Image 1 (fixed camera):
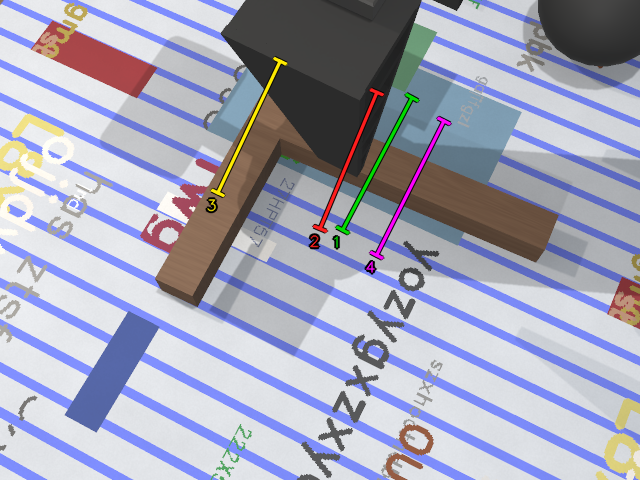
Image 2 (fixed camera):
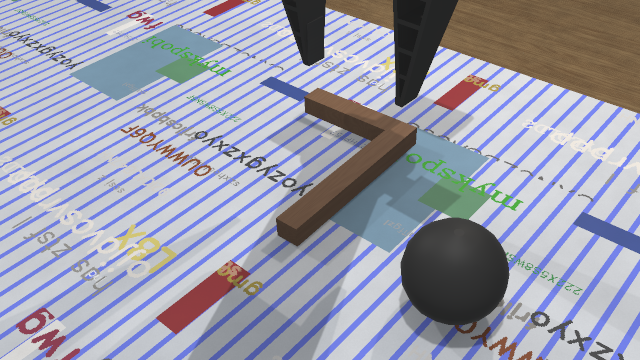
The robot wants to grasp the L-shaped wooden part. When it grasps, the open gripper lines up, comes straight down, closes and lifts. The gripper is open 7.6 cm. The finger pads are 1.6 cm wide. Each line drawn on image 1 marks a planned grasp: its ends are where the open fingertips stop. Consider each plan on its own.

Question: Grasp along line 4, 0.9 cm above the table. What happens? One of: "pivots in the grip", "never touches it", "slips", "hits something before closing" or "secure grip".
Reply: secure grip

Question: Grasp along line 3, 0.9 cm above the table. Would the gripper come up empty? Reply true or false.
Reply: true

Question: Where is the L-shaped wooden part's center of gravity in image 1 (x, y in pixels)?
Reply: (333, 189)
